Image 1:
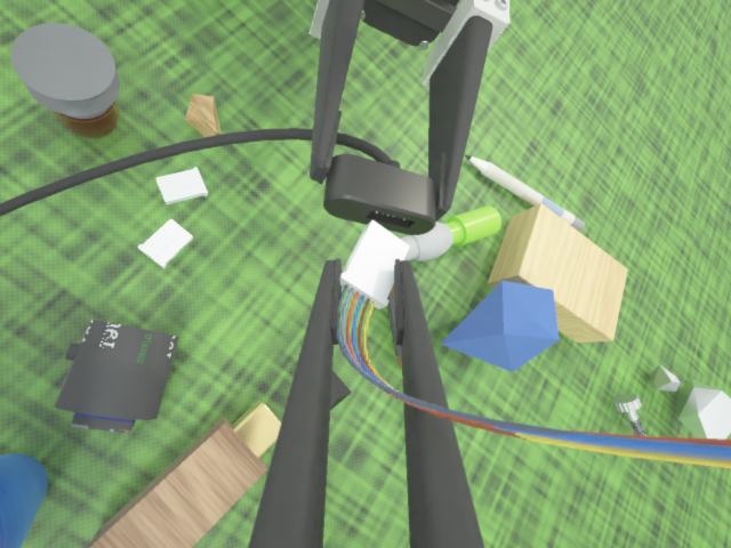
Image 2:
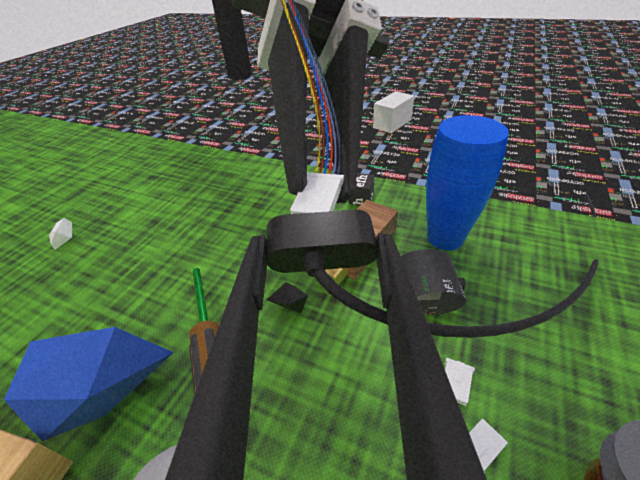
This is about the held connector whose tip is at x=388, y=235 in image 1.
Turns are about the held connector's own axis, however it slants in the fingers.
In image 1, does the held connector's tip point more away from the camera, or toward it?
away

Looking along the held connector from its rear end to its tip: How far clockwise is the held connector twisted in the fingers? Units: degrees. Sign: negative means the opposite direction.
29

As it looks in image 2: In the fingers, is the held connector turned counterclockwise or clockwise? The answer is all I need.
counterclockwise
